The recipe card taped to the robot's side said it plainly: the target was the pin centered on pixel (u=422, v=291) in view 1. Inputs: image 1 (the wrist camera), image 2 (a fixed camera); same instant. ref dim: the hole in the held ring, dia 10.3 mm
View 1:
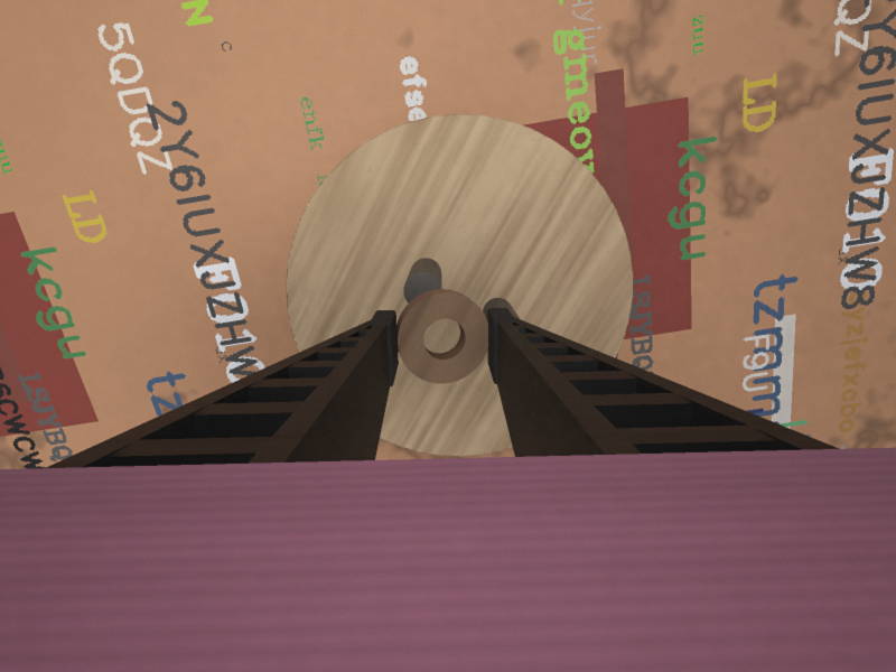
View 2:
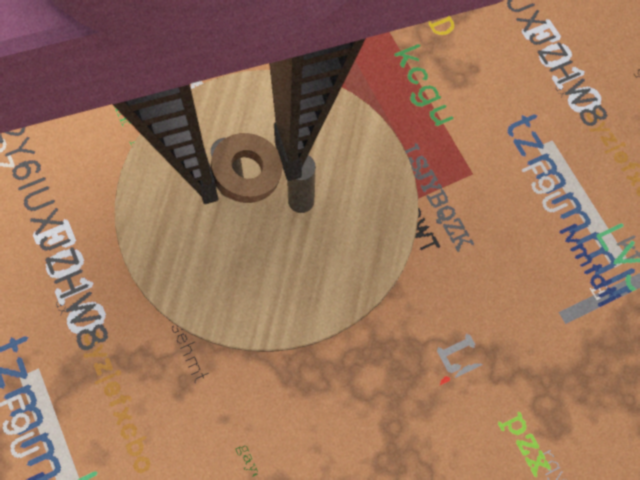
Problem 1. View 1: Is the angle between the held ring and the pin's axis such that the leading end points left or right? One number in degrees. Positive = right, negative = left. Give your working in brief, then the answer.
Leading end at (440, 333)
10 mm back along its center line: (448, 345)
If it were straight, that would be at (440, 345)
The difference has a component of 8.5 px right
At about 4.32 px/mm, that's 8.5 / 4.32 = 2.0 mm
Its back end leans asin(2.0 / 10) = 12° that way, so its leading end points left
Answer: -12
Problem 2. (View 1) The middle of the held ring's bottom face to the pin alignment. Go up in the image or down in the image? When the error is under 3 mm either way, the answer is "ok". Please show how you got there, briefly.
Leading end at (440, 333), pin at (422, 291)
Gap along the axis ≈ 2.3 mm
Pushed straight on, it lands at (440, 331)
Its miss has a component of 39.7 px down in the image
Scale that way ≈ 3.85 px/mm
Offset = 39.7 / 3.85 = 10.3 mm
Answer: Up
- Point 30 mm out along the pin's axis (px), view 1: (417, 321)
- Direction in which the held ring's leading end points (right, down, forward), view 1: [-0.21, -0.27, 0.94]
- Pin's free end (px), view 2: (225, 150)
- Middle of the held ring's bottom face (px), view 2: (245, 171)
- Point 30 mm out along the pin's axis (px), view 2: (216, 106)
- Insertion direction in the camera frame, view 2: [-0.02, 0.36, 0.93]
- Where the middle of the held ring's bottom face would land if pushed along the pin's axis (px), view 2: (245, 174)
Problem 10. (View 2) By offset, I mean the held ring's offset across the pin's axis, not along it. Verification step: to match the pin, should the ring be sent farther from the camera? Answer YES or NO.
YES
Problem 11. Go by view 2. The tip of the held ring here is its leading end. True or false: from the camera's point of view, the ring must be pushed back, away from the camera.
True
